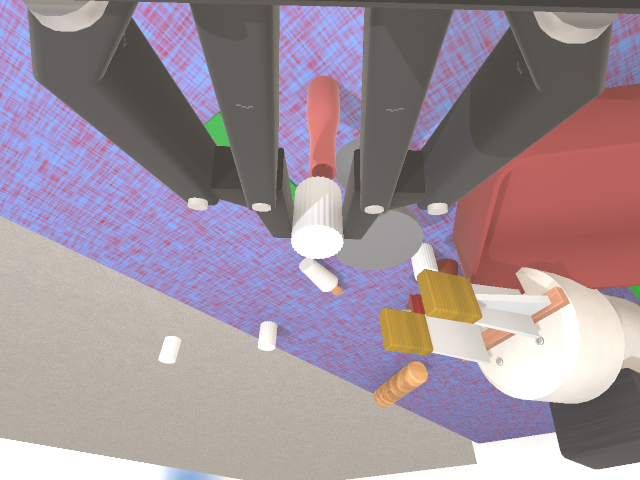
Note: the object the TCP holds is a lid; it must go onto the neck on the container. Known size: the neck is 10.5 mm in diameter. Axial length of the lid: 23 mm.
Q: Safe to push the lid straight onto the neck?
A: Not yet. Move the lid 2 mm right and 2 mm toward the camera. Then guide it straight on.
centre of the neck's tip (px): (322, 173)
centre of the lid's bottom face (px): (318, 194)
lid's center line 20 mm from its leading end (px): (317, 235)
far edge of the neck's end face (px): (322, 184)
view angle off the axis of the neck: 38°
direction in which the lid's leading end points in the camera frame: [0.01, -0.75, 0.66]
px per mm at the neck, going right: 2.6
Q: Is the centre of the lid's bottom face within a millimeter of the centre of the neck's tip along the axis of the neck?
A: no
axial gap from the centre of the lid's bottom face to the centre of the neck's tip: 10 mm
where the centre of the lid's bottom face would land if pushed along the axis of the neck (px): (318, 176)
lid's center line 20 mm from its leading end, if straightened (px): (317, 235)
